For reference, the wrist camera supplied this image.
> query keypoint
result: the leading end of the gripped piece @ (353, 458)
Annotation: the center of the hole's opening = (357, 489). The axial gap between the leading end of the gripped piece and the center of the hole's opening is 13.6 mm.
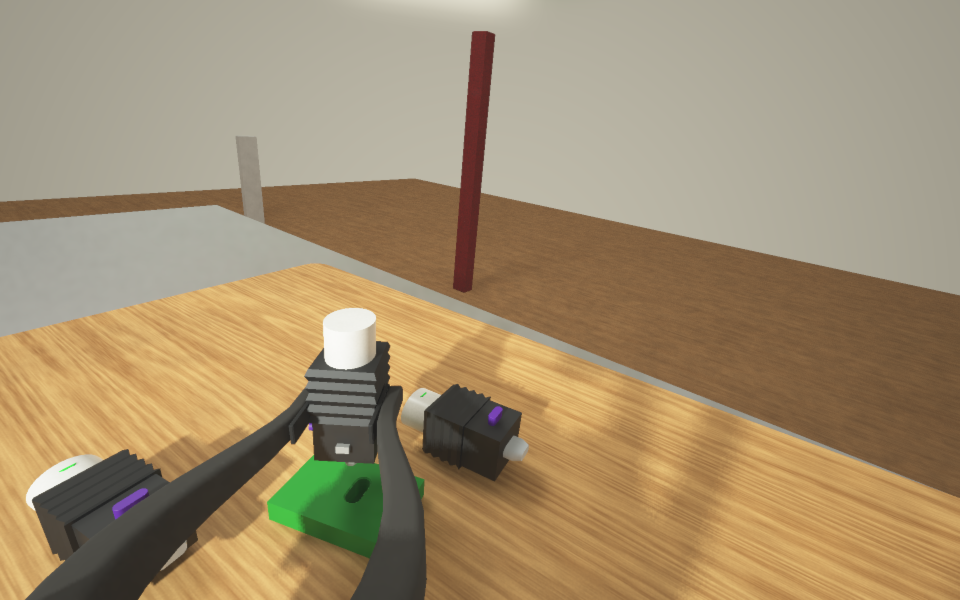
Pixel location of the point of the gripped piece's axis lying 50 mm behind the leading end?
(350, 348)
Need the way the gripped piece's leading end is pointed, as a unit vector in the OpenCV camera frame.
[-0.08, 0.94, 0.33]
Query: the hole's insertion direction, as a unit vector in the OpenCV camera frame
[-0.09, 0.92, 0.38]
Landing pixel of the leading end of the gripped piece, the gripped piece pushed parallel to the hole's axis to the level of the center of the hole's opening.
(353, 483)
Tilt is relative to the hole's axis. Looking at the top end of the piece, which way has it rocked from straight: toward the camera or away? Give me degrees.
Away from the camera, 3°
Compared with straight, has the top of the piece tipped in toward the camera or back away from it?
It has tipped 3 degrees back away from the camera.
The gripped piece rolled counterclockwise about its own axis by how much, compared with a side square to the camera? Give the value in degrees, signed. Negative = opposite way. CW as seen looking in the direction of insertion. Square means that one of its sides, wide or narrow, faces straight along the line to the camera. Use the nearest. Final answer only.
-15
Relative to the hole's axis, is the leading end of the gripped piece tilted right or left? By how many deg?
0 degrees
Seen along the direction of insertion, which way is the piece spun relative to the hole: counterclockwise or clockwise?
It's spun counterclockwise.
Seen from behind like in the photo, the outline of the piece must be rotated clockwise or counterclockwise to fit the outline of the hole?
clockwise
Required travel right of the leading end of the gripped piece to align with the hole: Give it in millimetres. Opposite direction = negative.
+1.7
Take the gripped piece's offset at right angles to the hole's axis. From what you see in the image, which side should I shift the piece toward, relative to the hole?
The right
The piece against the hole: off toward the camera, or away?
away
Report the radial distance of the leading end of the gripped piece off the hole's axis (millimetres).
4.1 mm
